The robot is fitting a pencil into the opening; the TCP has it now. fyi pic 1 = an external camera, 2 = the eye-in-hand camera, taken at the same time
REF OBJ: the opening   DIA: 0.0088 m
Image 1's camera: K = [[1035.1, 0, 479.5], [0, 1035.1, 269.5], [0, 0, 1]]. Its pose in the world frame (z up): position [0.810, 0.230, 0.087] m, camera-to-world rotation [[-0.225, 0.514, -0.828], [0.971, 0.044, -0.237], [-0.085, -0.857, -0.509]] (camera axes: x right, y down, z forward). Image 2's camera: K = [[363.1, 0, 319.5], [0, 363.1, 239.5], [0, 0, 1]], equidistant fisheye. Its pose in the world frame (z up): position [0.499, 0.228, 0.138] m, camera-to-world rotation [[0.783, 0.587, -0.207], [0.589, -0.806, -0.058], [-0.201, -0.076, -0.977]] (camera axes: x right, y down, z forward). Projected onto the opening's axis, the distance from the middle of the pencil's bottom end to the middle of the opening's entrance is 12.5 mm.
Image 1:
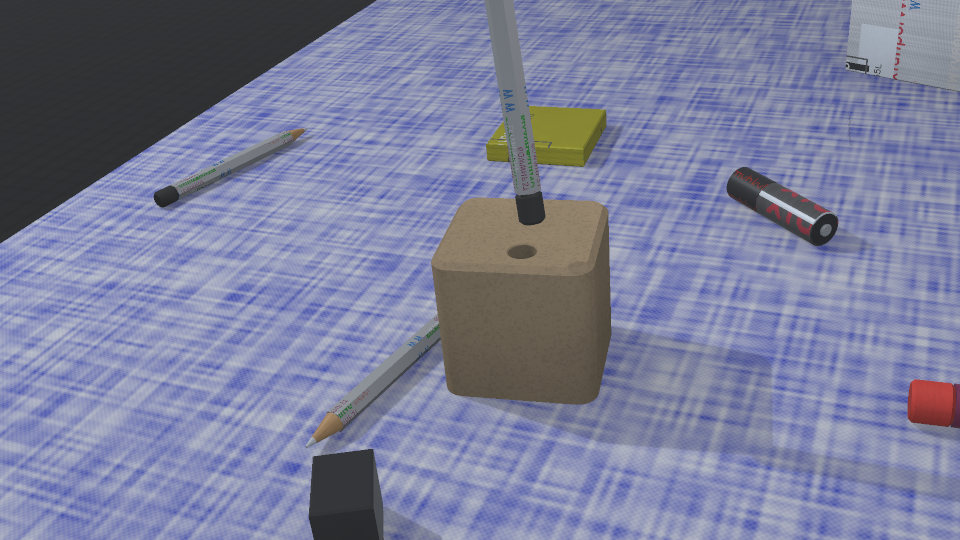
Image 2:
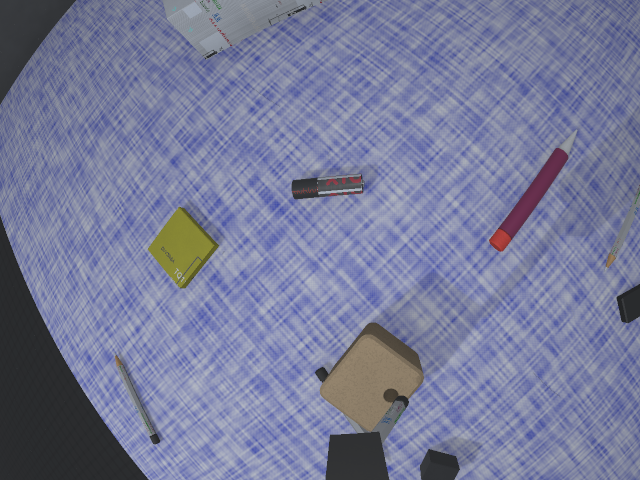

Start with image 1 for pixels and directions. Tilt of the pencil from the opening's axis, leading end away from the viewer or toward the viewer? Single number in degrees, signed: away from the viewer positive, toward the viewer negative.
-12.7

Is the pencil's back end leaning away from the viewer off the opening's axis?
Yes

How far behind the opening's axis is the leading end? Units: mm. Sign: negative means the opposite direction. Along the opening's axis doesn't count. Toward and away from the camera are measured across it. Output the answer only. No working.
-5.3

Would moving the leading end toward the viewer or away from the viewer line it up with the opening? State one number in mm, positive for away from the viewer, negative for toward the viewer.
5.3

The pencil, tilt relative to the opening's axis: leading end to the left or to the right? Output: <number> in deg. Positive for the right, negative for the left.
4.6

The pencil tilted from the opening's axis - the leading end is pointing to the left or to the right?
Right

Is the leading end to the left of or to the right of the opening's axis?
Right

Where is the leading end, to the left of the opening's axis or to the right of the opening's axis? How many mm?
3.7 mm right
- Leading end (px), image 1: (532, 222)
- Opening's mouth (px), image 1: (522, 251)
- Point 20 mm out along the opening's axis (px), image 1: (517, 192)
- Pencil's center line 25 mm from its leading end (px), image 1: (519, 138)
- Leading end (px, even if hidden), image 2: (402, 401)
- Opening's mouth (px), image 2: (391, 395)
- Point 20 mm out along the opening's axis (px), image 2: (390, 408)
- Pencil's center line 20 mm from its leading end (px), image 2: (393, 414)
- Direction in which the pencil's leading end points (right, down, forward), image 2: [0.42, 0.09, 0.90]
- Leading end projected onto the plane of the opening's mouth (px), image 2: (401, 393)
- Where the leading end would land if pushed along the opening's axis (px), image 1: (535, 259)

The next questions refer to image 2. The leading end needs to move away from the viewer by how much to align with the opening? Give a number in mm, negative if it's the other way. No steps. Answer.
0.9

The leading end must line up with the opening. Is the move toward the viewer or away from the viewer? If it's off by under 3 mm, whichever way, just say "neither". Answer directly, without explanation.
neither
